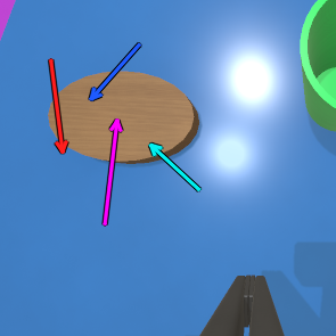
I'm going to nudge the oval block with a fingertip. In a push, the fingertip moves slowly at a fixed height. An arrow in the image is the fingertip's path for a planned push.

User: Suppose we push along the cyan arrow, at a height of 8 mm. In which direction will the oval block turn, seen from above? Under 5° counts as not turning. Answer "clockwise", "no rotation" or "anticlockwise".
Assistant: no rotation
